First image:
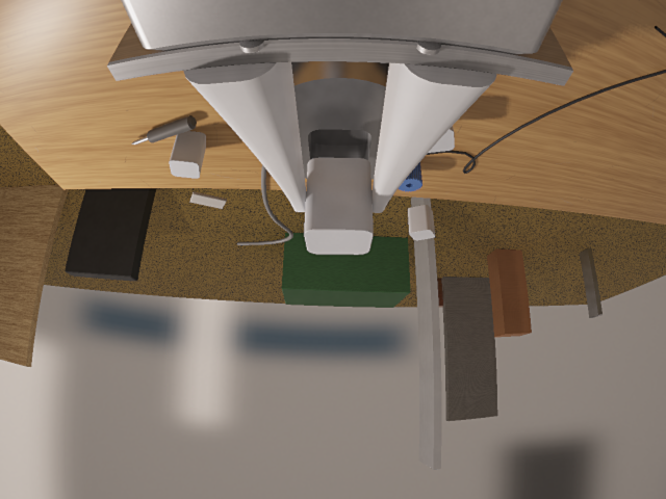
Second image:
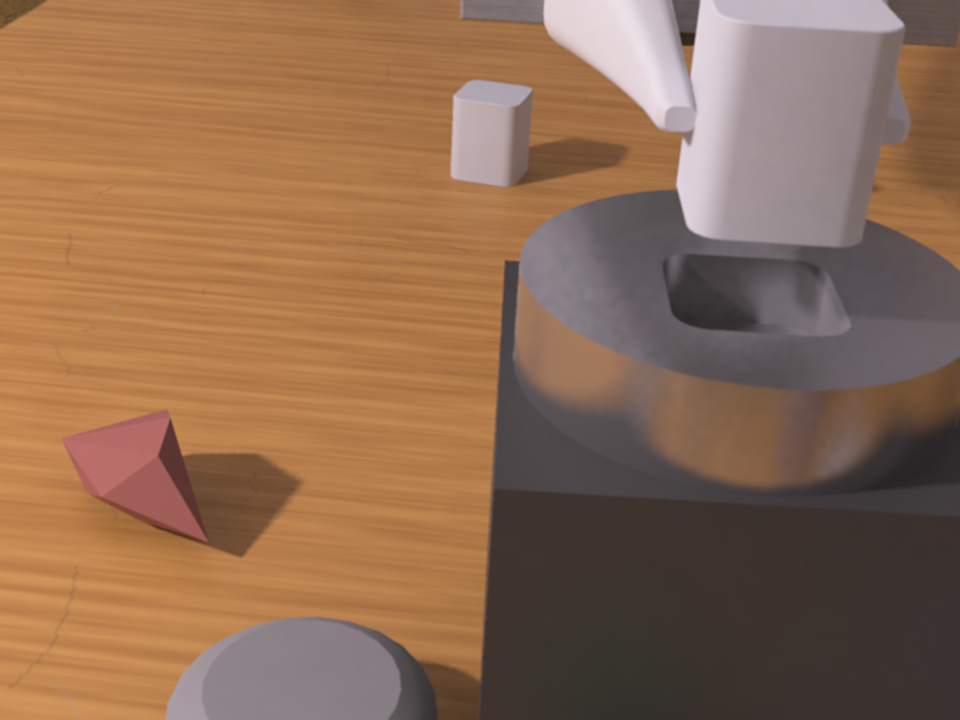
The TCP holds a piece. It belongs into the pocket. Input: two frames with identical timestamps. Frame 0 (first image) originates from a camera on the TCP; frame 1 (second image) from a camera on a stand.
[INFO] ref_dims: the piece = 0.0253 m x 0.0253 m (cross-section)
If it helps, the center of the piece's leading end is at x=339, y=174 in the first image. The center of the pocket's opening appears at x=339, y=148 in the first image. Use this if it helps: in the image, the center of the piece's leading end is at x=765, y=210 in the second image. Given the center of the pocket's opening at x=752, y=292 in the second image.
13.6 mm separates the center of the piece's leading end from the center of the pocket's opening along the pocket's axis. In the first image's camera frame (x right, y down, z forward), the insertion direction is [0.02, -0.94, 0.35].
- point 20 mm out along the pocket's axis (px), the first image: x=339, y=187
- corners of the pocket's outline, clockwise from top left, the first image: x=306, y=129, x=372, y=130, x=367, y=165, x=310, y=165
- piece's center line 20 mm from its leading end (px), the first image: x=338, y=217
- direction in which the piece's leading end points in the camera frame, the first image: [0.01, -0.94, 0.35]
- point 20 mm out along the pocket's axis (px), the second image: x=772, y=171
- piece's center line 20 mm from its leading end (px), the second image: x=787, y=80
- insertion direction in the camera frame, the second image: [-0.05, 0.87, 0.49]
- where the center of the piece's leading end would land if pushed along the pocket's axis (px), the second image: x=752, y=292
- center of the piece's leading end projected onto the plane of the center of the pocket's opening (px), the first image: x=339, y=148

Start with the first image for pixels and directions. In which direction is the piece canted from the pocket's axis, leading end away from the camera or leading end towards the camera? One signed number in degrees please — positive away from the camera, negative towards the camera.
0
